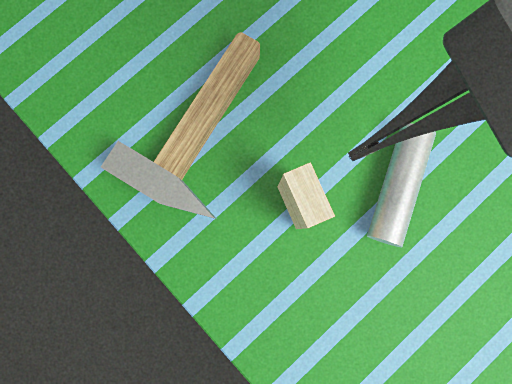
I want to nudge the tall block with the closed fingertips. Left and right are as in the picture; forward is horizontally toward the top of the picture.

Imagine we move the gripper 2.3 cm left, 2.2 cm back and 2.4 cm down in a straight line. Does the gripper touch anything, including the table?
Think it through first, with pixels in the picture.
Path of the gripper's tip: (354, 155) to (320, 186)
Height above the table: 9.8 cm to 7.4 cm
After 3.4 cm, a finger hits the tall block at (319, 183).
Answer: Yes
